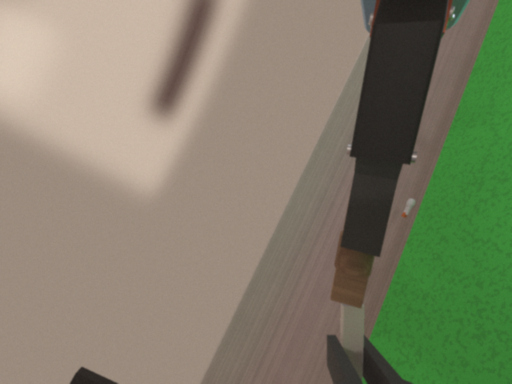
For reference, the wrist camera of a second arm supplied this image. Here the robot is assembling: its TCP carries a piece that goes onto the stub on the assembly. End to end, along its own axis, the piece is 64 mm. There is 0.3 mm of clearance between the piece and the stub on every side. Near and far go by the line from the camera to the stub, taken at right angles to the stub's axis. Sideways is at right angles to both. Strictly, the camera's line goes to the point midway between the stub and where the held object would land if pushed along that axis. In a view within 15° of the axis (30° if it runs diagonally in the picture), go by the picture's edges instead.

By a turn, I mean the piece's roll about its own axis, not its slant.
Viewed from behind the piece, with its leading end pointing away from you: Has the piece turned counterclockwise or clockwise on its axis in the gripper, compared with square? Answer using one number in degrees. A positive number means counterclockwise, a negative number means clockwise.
+8
